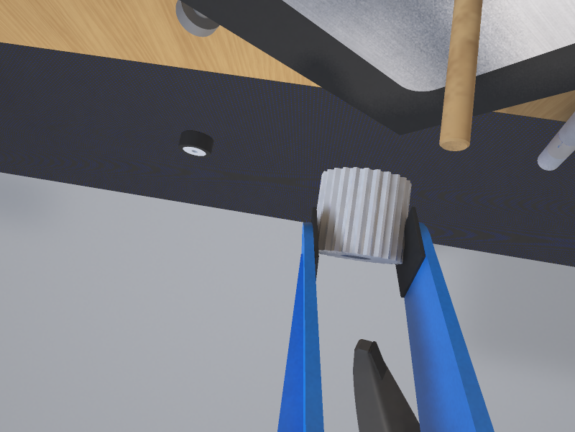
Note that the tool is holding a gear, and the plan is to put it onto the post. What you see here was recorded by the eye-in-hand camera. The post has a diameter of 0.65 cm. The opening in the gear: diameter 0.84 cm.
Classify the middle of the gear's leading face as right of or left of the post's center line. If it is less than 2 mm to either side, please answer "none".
left
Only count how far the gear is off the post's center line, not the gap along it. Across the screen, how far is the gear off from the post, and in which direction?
20.3 mm to the left
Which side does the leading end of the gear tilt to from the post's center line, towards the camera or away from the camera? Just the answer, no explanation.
towards
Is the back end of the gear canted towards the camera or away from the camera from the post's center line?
away
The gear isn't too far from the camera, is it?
Yes, it is.
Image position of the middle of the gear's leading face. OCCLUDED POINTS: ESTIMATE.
(365, 180)
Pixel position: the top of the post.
(454, 146)
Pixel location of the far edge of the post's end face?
(452, 150)
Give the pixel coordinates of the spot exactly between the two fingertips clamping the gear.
(357, 231)
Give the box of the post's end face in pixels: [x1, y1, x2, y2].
[441, 141, 467, 151]
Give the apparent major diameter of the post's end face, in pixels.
26
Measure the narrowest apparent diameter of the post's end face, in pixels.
10
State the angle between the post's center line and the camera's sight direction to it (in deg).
66
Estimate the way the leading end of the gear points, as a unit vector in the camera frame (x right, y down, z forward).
[0.15, -0.98, 0.15]
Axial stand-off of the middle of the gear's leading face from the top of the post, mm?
2.9 mm
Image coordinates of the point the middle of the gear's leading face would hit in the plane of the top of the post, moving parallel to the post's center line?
(367, 170)
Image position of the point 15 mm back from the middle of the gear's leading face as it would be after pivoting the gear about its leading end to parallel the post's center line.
(358, 231)
